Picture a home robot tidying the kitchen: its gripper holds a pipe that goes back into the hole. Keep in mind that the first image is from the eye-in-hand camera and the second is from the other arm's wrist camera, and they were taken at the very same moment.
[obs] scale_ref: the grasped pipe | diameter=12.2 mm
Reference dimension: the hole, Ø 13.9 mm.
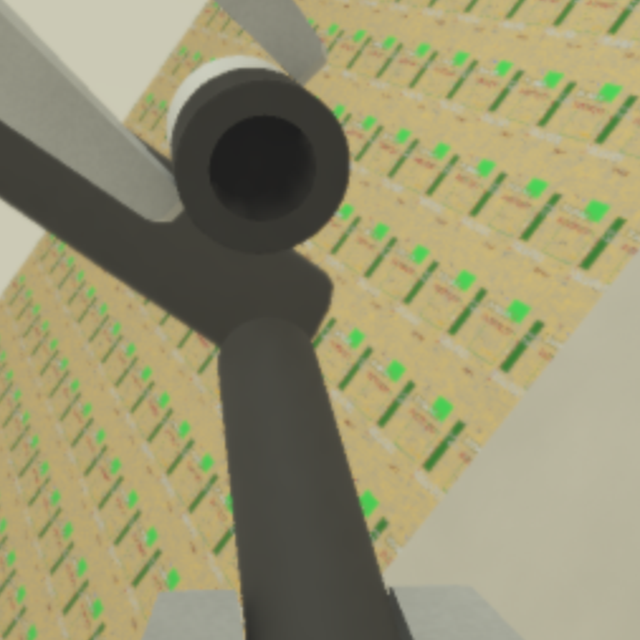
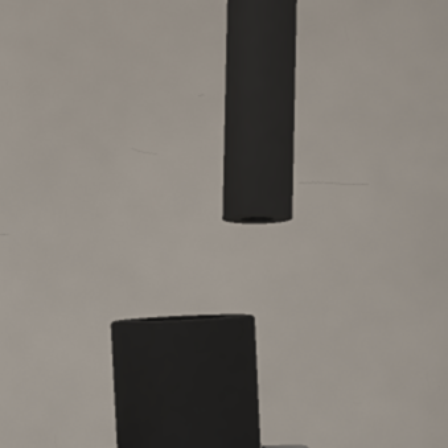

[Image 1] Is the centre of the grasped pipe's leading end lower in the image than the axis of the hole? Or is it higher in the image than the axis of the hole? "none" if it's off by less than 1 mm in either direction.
lower
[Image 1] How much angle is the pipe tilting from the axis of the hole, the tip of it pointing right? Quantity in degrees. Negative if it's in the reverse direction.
1
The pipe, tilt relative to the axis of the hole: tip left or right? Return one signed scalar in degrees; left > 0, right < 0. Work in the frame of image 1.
-1
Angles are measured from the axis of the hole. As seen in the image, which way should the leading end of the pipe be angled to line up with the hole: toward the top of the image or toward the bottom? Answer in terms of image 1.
bottom
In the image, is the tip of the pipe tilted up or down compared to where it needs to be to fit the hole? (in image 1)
up
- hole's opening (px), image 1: (262, 168)
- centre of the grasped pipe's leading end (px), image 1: (266, 363)
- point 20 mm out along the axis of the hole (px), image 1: (278, 194)
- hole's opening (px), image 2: (181, 318)
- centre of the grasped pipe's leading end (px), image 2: (257, 219)
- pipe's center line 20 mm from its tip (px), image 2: (259, 108)
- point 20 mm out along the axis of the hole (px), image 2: (175, 193)
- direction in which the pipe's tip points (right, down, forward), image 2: [-0.02, 1.00, -0.01]
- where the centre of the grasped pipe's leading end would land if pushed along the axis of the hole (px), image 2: (261, 310)
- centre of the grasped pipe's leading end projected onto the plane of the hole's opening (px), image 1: (255, 329)
